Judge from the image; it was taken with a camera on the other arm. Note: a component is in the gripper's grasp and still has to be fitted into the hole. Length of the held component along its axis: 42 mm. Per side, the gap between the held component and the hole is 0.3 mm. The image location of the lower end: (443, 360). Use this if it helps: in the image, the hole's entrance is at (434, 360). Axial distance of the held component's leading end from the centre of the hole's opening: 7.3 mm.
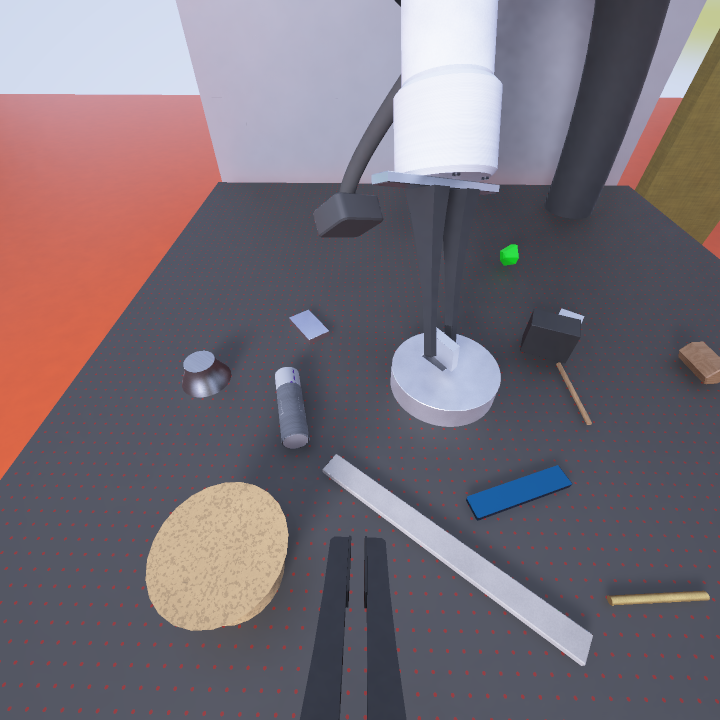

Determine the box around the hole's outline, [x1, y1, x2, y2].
[421, 351, 448, 370]
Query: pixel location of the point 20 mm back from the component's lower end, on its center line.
(444, 350)
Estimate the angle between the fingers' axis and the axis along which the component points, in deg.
50
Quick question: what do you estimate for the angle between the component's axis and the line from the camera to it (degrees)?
22
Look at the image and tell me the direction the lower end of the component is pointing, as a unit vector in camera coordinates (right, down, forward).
[0.18, 0.37, 0.91]
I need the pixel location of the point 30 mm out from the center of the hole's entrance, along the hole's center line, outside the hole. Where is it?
(440, 335)
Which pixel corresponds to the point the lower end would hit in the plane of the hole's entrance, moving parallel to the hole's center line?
(442, 366)
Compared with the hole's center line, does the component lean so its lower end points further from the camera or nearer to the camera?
Further
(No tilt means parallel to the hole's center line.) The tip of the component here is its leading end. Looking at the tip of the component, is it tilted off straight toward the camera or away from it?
Away
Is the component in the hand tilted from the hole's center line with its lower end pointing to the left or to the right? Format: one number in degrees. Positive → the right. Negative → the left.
4
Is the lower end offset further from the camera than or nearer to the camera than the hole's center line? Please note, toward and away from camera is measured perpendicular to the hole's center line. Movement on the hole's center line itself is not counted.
Nearer
